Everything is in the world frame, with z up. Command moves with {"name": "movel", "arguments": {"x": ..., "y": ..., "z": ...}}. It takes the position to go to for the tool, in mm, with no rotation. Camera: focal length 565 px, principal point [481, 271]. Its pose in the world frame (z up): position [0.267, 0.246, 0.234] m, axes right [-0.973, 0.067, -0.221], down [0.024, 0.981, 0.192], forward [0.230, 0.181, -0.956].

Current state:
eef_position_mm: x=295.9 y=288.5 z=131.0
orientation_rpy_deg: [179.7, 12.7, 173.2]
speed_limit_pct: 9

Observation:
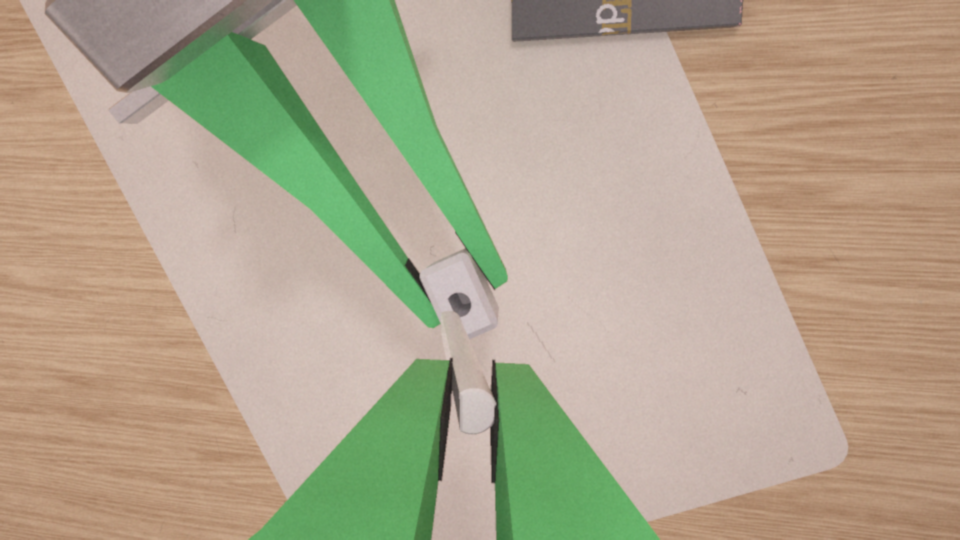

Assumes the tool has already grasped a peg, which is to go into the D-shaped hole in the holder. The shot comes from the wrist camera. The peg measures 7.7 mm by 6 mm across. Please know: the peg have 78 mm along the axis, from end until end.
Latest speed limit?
9%
